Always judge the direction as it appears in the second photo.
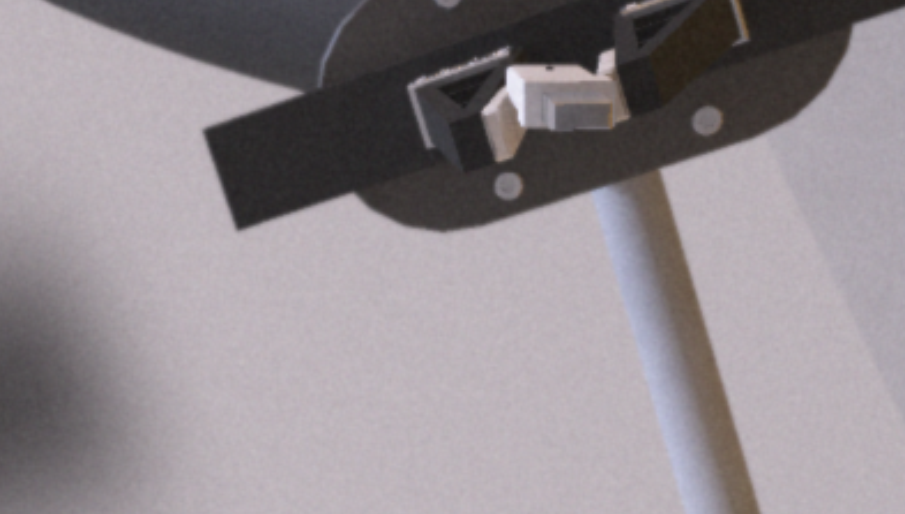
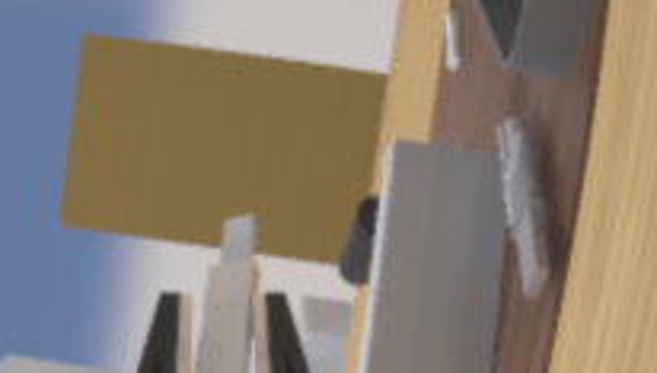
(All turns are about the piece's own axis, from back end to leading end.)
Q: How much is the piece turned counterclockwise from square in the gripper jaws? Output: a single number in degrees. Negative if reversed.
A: 19
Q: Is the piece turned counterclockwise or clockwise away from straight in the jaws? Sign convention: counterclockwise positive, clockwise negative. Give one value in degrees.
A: 19
